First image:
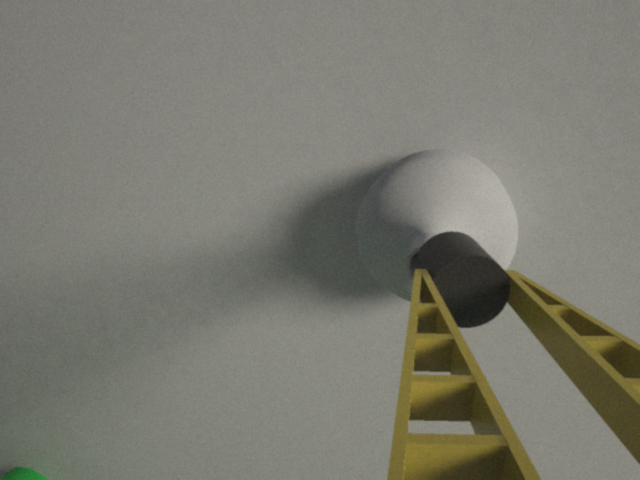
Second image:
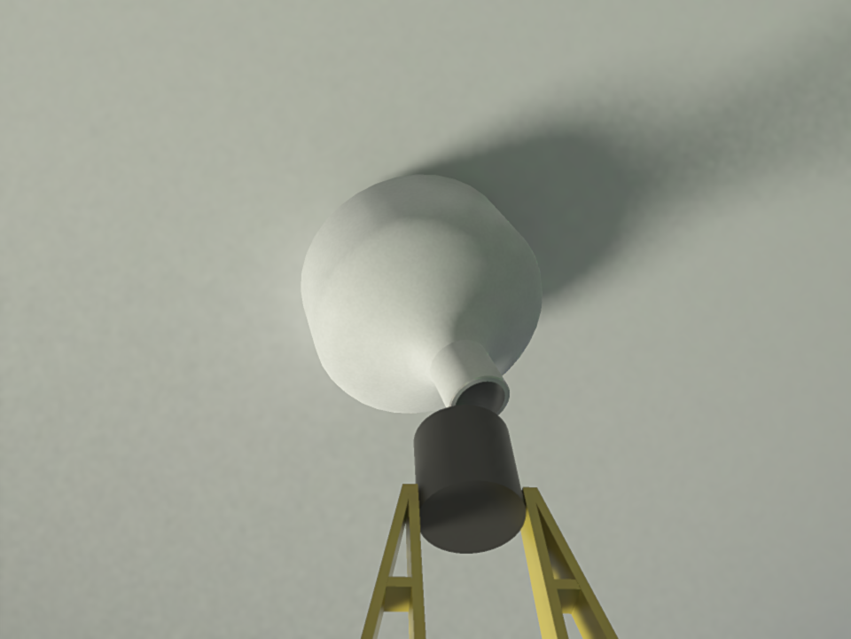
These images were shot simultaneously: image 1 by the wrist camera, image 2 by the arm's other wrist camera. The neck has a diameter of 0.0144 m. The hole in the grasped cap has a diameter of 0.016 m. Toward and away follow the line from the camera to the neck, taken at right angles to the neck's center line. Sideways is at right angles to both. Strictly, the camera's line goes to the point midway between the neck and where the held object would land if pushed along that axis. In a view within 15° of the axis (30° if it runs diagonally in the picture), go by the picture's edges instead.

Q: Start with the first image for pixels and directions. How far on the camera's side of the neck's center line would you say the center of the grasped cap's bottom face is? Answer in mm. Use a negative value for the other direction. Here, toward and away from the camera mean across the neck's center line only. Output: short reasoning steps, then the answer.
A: The first image: leading end at (449, 263), neck at (428, 266)
The second image: leading end at (461, 440), neck at (480, 402)
Let g be the gap along the axis, d the offset away from the first image's camera, and s the offset to the right in the first image
s ≈ 6.2 mm
In the first image it looks -1.9 mm out along the axis: 0.37 g + 0.93 d - 0.05 s = -1.9
In the second image it looks 5.0 mm out along the axis: 0.73 g - 0.6 d - 0.34 s = 5.0
Solving: g = 6.3 mm, d = -4.2 mm
So: 4.2
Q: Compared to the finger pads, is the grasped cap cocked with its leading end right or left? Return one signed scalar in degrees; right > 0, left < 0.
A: 0
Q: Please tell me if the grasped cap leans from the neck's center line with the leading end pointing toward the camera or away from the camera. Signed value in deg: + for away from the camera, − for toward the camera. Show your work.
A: Leading end at (449, 263)
20 mm back along its center line: (468, 291)
If it were straight, that would be at (448, 290)
The difference has a component of 0.5 px toward the camera
At about 3.5 px/mm, that's 0.5 / 3.5 = 0.1 mm
Its tail end leans asin(0.1 / 20) = 0° that way
So: 0
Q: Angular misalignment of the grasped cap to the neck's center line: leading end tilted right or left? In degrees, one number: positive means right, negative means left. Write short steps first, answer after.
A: Leading end at (449, 263)
20 mm back along its center line: (468, 291)
If it were straight, that would be at (448, 290)
The difference has a component of 20.0 px right
At about 4.02 px/mm, that's 20.0 / 4.02 = 5.0 mm
Its tail end leans asin(5.0 / 20) = 14° that way, so its leading end points left
So: -14
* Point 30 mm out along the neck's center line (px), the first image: (422, 308)
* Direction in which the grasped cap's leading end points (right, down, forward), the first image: [0.03, -0.31, 0.95]
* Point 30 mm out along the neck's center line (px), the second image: (538, 505)
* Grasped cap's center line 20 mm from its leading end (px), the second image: (471, 514)
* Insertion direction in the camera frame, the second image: [-0.30, -0.54, 0.79]
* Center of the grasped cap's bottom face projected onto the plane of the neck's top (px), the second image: (451, 420)
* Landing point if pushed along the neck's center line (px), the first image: (449, 256)
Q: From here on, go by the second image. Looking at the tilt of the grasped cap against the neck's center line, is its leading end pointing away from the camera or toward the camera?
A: Away
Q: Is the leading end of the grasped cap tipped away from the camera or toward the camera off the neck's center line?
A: Away
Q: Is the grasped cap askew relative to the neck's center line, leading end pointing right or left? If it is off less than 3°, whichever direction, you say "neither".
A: Right
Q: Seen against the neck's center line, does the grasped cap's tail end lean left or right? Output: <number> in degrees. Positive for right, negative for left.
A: -13
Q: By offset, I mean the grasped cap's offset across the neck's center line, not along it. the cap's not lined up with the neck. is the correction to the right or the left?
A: to the right
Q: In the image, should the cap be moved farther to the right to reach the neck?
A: Yes
